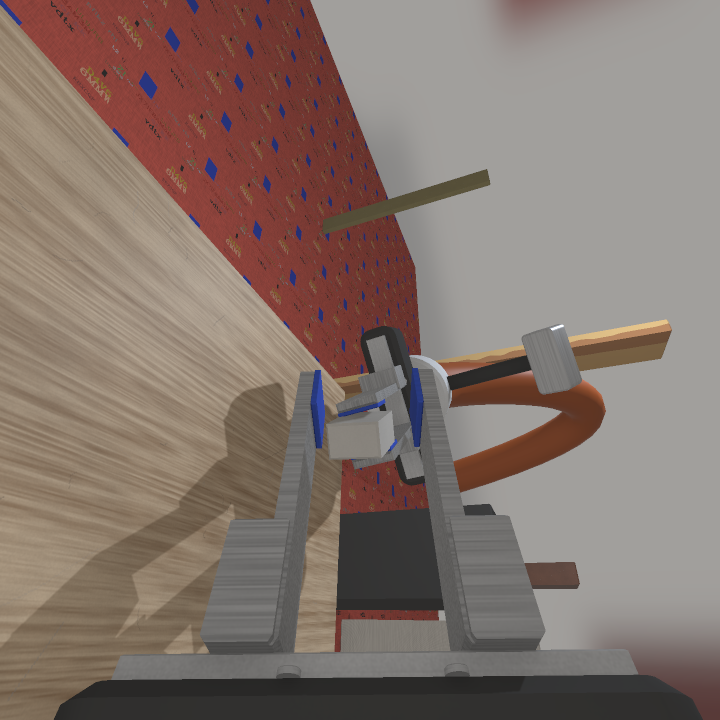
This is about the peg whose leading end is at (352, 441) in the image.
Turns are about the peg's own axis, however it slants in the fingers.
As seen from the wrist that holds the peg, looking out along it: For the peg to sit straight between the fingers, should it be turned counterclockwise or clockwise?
clockwise

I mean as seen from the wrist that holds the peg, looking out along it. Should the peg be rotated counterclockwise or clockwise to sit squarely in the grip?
clockwise

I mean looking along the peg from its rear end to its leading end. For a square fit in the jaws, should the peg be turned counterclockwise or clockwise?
clockwise

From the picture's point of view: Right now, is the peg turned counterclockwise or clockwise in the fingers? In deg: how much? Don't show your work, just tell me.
clockwise, 11°
